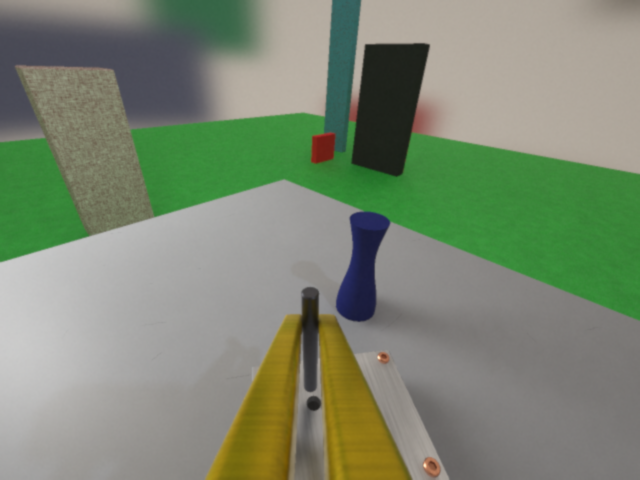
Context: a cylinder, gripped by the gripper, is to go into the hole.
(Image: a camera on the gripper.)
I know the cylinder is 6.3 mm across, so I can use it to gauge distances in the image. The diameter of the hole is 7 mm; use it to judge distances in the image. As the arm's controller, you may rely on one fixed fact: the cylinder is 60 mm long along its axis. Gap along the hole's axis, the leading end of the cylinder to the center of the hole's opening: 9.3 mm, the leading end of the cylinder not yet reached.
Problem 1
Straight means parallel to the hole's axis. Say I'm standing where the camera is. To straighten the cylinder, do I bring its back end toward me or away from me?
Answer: Away
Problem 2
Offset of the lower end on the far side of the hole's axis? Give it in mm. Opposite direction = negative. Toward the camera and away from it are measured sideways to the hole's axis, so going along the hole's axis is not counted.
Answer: 2.5
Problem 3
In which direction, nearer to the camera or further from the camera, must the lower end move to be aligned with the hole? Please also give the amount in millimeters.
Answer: 2.5 mm nearer
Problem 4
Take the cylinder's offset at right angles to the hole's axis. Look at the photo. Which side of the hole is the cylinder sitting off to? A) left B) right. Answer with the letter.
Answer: A
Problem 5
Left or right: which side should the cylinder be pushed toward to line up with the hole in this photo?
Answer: right
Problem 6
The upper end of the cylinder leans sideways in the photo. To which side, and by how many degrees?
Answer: Left, 2°
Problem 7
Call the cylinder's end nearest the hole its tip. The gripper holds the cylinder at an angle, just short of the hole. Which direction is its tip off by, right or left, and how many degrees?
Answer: Right, 2 degrees
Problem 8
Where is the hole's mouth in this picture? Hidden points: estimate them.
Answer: [313, 403]
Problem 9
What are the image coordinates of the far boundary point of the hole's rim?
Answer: [314, 395]
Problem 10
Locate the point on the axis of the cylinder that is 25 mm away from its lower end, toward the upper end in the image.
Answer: [310, 353]
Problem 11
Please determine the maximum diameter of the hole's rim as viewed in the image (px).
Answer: 15
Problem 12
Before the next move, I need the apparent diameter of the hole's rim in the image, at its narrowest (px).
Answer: 15
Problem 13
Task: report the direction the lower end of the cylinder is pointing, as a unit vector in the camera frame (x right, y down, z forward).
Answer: [0.00, 0.83, 0.55]
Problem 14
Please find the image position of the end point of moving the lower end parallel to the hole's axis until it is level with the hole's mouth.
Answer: [309, 397]
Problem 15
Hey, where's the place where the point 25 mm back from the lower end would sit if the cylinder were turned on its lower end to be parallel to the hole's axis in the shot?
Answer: [312, 351]
